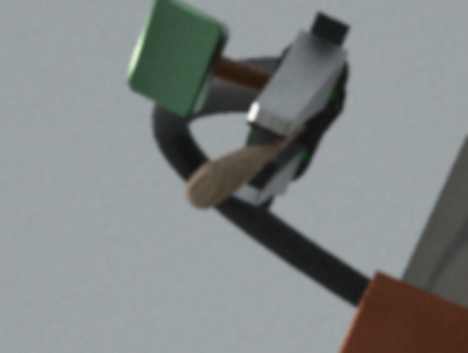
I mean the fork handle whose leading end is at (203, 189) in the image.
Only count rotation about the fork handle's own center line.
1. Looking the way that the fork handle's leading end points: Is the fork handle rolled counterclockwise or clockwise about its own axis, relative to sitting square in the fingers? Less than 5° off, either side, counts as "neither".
counterclockwise

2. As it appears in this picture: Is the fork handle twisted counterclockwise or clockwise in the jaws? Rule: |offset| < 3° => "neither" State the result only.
clockwise

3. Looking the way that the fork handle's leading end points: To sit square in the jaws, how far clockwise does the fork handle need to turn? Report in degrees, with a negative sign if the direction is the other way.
21

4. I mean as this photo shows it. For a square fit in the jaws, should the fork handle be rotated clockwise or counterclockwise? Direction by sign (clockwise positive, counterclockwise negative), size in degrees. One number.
-21
